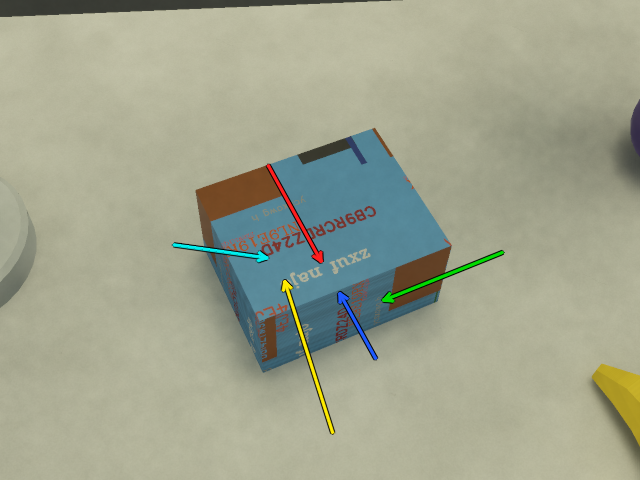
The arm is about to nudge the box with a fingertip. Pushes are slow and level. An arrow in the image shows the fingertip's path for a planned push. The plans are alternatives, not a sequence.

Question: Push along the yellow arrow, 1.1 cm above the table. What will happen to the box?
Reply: It slides, and turns clockwise by about 35° (seen from above).

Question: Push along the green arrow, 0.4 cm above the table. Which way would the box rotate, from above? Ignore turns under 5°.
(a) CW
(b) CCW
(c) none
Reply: a

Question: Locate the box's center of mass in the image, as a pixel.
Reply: (320, 247)
